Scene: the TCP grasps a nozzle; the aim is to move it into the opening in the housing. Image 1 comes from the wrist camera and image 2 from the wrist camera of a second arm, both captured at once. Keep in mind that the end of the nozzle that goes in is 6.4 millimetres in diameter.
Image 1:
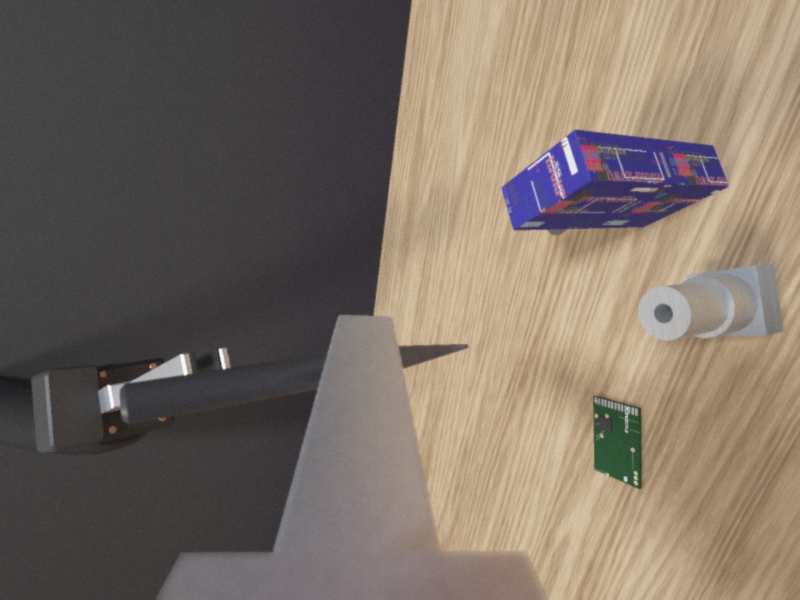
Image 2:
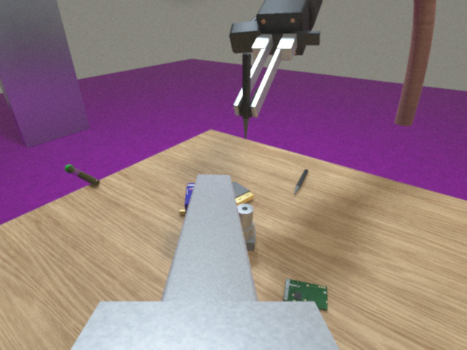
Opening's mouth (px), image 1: (663, 313)
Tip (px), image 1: (467, 346)
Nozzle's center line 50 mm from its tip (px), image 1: (285, 376)
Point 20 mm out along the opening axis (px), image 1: (627, 319)
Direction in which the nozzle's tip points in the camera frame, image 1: [0.87, -0.09, 0.48]
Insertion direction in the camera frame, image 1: [0.87, -0.09, 0.48]
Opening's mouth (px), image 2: (244, 208)
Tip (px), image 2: (245, 139)
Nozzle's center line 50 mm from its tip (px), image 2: (246, 89)
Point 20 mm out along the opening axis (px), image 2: (244, 194)
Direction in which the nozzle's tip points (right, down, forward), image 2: [0.00, 0.87, 0.49]
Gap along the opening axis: 87 mm
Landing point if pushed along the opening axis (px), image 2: (244, 208)
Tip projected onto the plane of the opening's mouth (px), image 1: (663, 313)

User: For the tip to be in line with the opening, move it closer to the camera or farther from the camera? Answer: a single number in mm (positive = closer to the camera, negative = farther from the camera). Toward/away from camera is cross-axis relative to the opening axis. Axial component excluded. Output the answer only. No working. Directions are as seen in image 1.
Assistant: 0
